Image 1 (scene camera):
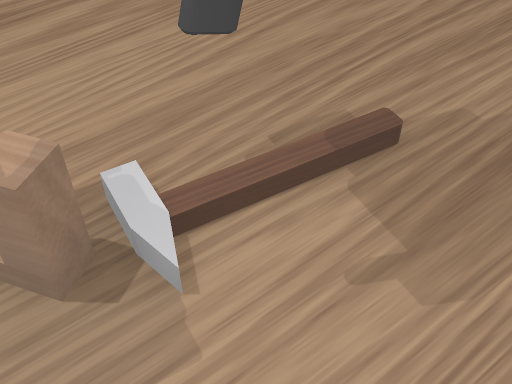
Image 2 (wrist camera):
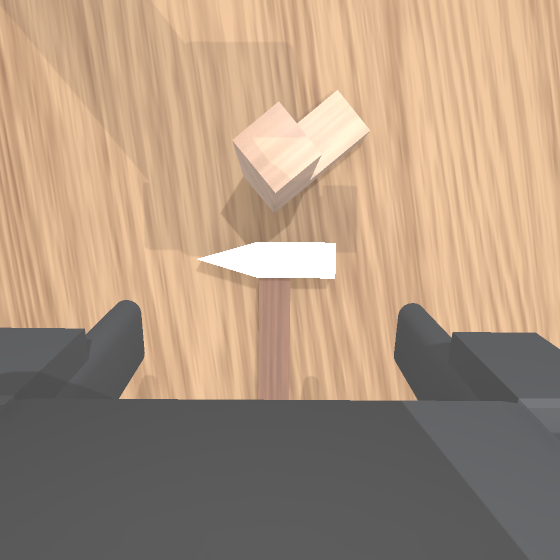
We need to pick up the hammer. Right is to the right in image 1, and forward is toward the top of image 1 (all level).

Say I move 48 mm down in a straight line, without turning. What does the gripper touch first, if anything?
Nothing
